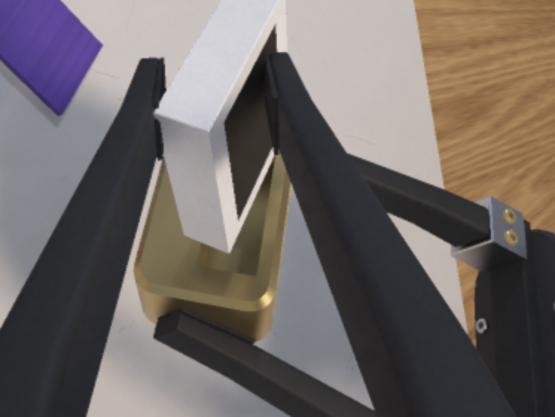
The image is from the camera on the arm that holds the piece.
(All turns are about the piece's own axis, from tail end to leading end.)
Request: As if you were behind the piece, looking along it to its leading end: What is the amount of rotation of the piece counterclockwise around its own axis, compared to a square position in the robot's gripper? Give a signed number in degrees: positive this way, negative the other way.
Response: -27
